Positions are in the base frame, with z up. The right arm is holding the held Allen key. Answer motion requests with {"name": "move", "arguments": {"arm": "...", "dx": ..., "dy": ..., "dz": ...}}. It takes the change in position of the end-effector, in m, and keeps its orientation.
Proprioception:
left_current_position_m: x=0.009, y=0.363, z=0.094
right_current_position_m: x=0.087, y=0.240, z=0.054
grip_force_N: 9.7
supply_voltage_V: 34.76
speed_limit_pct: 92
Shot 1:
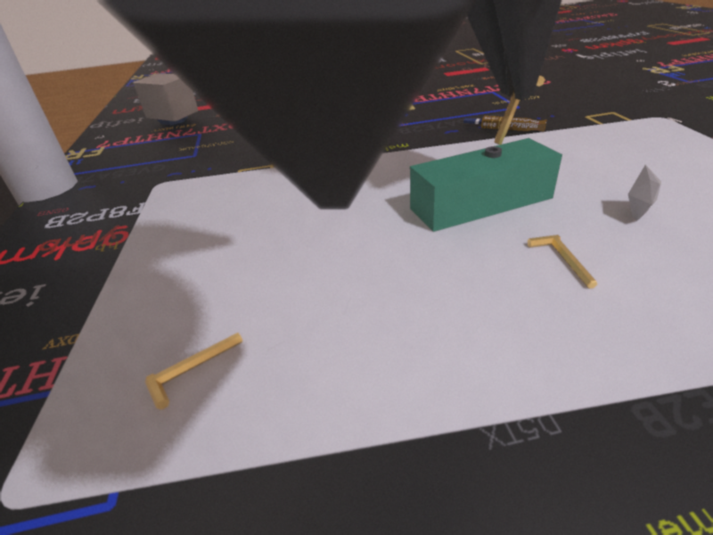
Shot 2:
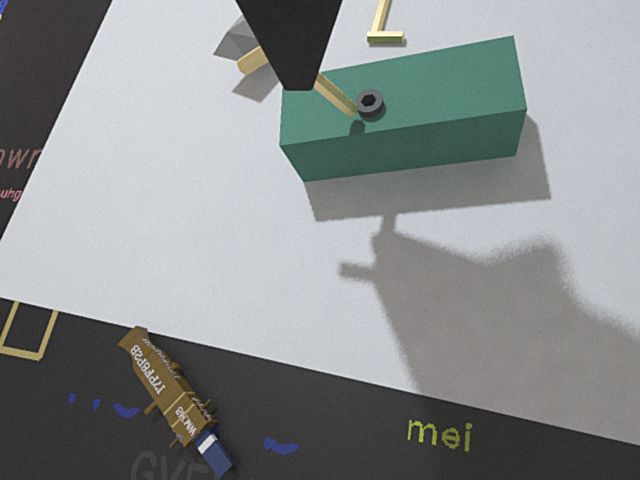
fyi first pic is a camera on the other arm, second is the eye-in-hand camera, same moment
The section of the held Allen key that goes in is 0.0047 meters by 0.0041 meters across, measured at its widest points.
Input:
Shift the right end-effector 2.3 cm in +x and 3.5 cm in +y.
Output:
{"name": "move", "arguments": {"arm": "right", "dx": 0.023, "dy": 0.035, "dz": 0.000}}

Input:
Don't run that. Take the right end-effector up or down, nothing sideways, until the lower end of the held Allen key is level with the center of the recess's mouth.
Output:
{"name": "move", "arguments": {"arm": "right", "dx": 0.000, "dy": 0.000, "dz": -0.001}}
